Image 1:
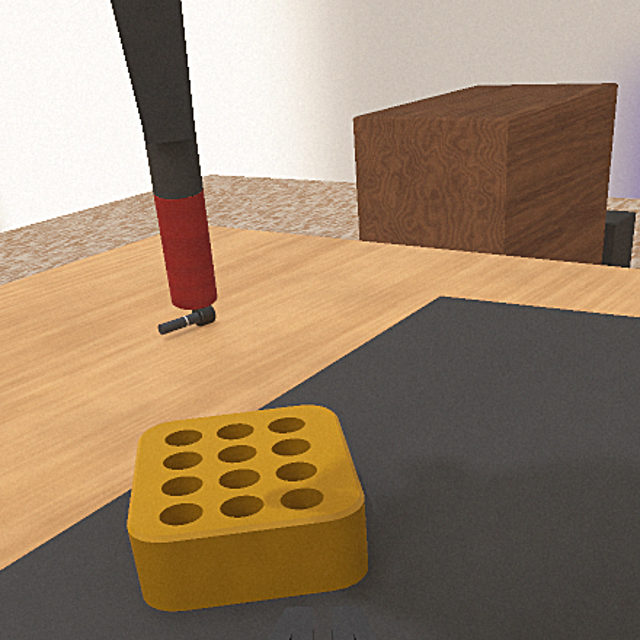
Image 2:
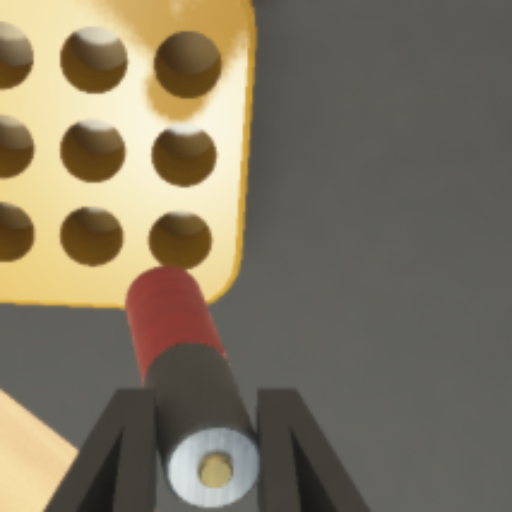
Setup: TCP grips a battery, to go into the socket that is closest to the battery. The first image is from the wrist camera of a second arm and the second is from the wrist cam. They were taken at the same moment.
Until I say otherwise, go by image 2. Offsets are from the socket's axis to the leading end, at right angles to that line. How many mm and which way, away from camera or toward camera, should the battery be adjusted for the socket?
3.8 mm toward the camera.
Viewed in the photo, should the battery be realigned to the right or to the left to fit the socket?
Right
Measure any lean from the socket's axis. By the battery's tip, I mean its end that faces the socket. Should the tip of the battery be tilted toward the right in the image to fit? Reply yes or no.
yes
